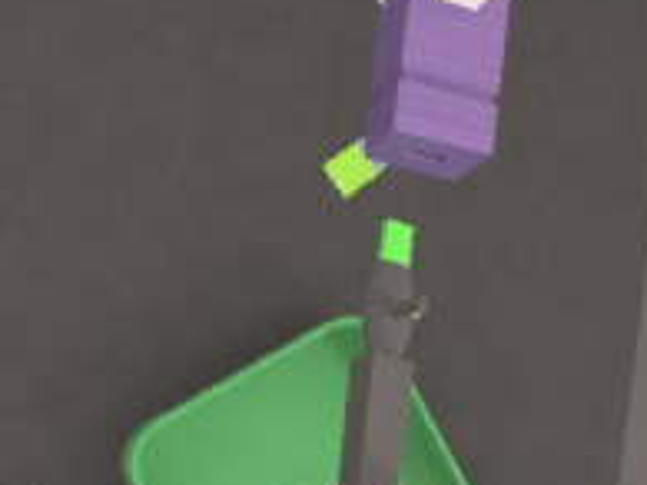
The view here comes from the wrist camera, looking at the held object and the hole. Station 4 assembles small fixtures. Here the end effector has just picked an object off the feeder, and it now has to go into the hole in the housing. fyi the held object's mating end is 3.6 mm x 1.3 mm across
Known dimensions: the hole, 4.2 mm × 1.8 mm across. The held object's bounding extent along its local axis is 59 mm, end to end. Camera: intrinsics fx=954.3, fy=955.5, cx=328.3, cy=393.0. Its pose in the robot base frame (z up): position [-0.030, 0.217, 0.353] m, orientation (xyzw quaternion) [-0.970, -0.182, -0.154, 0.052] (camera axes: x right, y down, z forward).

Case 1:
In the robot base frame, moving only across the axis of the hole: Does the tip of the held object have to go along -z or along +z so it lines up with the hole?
+z

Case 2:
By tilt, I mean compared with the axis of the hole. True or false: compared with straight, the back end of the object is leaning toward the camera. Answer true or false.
true

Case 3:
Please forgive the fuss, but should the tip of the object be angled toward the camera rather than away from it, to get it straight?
Yes

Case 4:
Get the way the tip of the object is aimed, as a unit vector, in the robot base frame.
[-0.19, 0.98, -0.10]

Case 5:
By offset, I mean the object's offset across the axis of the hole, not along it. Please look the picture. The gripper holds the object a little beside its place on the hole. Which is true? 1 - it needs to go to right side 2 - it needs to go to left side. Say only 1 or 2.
1

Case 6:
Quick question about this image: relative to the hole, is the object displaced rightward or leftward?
It's displaced leftward.

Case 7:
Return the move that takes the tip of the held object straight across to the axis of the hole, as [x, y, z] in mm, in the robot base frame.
[-1.1, 0.1, 8.9]

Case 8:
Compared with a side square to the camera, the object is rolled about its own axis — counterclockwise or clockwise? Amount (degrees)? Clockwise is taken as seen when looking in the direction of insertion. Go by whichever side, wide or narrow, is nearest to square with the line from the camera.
Unclear from this view: somewhere between 64° clockwise and 10° clockwise. A closer look or another angle would help.

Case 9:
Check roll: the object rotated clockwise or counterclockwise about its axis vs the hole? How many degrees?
Can't tell exactly from this view: probably between 31° clockwise and 23° counterclockwise. A closer look or another angle would help.

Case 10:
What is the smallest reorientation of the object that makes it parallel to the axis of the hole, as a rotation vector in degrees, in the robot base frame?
[3, 1, 1]

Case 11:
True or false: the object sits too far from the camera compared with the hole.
True

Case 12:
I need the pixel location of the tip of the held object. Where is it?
(398, 224)

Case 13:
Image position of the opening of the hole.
(425, 156)

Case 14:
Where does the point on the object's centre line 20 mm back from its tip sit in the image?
(380, 377)

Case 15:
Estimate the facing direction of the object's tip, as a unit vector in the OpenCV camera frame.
[0.13, -0.97, 0.19]

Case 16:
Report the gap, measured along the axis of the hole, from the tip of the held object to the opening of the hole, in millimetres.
5.8

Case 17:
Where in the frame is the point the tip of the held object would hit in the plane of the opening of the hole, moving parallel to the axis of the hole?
(403, 181)
